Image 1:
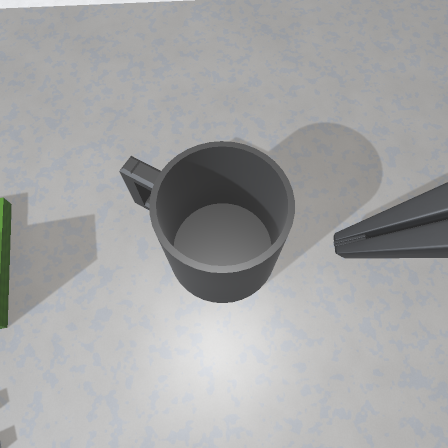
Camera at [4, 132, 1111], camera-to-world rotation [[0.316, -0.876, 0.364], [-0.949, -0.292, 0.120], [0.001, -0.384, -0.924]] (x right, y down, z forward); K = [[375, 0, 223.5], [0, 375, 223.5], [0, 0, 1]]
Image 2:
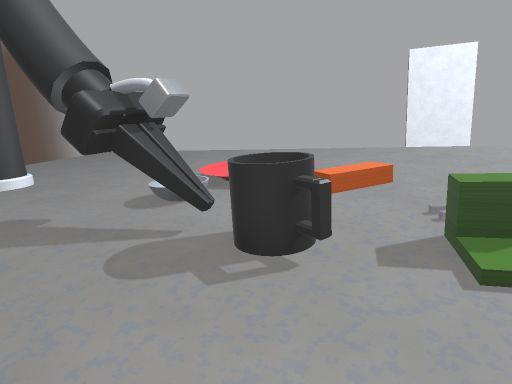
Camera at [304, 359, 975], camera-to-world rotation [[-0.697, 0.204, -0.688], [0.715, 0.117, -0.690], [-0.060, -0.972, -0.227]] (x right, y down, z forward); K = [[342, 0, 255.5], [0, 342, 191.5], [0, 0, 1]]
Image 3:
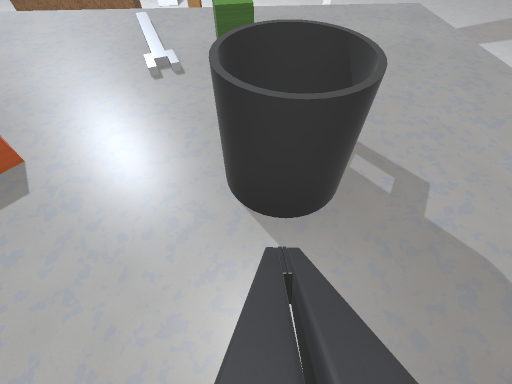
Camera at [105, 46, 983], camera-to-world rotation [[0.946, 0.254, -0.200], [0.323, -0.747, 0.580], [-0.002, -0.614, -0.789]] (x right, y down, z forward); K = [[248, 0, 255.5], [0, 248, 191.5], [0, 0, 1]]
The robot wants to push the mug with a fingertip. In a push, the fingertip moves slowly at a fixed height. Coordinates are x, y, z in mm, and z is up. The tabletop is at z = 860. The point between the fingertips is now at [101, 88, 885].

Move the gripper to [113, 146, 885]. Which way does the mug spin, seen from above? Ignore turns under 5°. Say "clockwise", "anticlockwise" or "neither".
anticlockwise
